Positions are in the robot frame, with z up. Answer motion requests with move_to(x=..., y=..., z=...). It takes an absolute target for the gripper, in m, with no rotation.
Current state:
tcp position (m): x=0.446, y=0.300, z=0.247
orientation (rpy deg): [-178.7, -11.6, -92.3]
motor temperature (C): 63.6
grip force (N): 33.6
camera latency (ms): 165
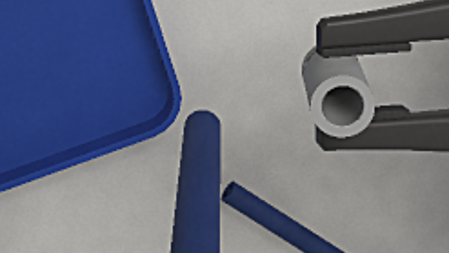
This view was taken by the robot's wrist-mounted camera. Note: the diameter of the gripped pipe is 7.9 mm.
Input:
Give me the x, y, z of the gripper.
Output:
x=0.446, y=0.300, z=0.247
